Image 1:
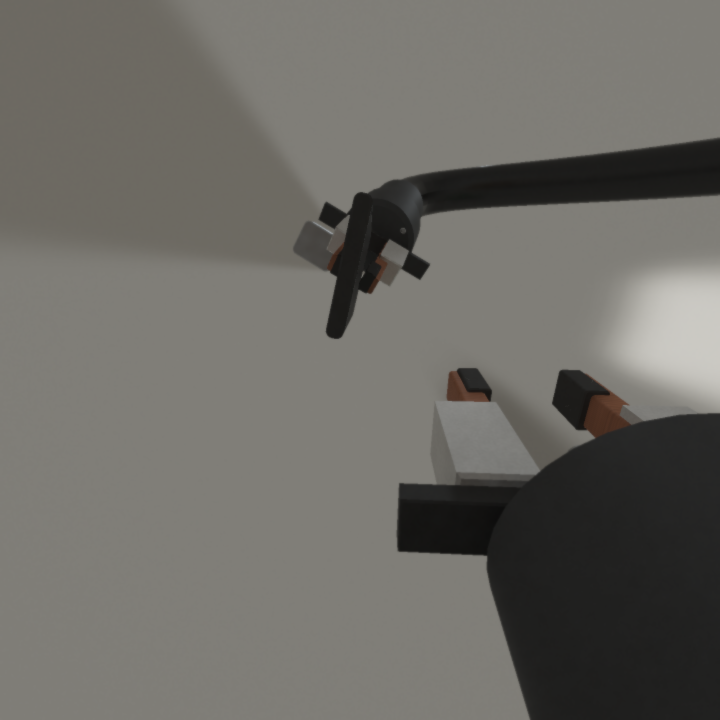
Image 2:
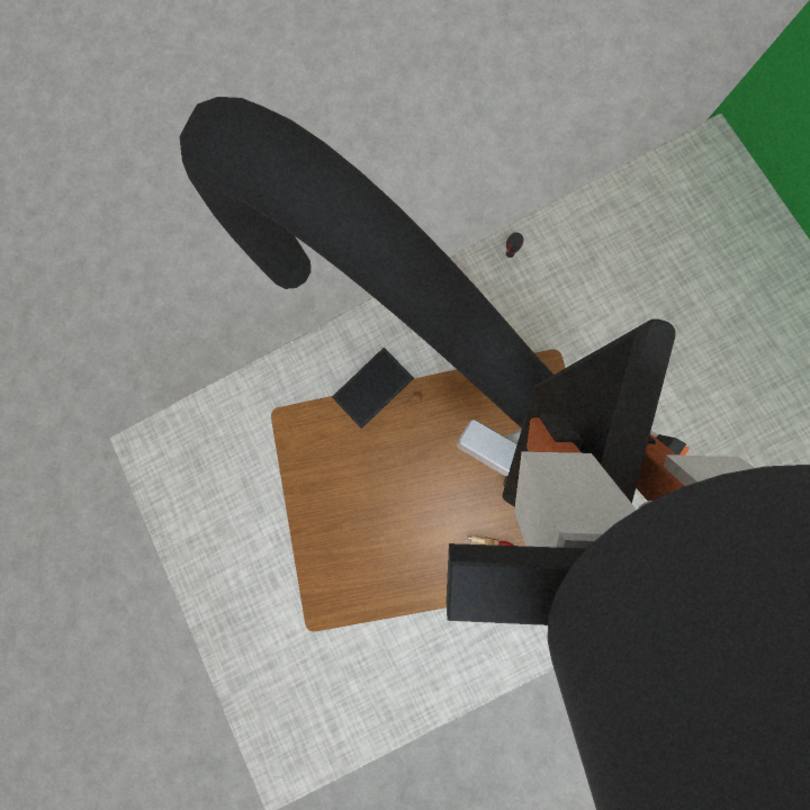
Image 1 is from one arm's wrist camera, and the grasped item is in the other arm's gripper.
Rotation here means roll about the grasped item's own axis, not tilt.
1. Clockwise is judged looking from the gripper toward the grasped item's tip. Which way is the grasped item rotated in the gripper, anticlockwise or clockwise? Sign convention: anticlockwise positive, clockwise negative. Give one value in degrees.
-17
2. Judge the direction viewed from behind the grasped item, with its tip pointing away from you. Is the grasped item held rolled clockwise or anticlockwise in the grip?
Clockwise
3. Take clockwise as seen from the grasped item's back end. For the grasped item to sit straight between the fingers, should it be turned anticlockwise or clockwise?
Anticlockwise
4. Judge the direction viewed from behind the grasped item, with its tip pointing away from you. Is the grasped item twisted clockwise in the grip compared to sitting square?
Yes
